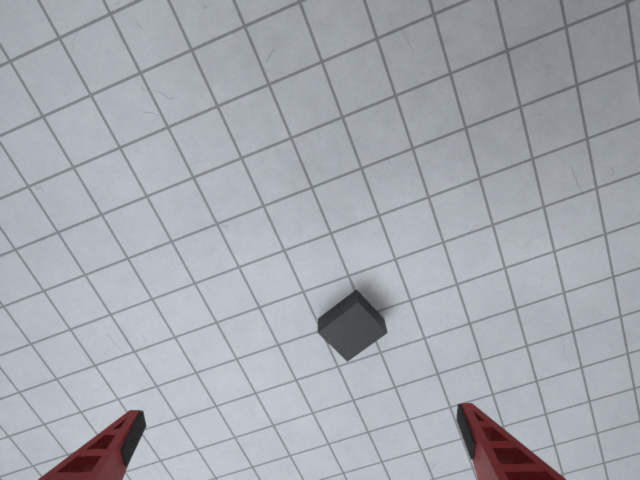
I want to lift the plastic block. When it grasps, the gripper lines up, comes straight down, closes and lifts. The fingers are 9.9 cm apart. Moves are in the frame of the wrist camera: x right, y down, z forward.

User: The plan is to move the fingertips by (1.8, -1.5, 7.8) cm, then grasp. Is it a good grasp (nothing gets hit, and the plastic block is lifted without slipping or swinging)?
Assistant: Yes

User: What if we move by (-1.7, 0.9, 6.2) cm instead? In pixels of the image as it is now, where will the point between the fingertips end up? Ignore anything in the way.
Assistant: (267, 383)

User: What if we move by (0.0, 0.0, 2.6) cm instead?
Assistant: (303, 388)
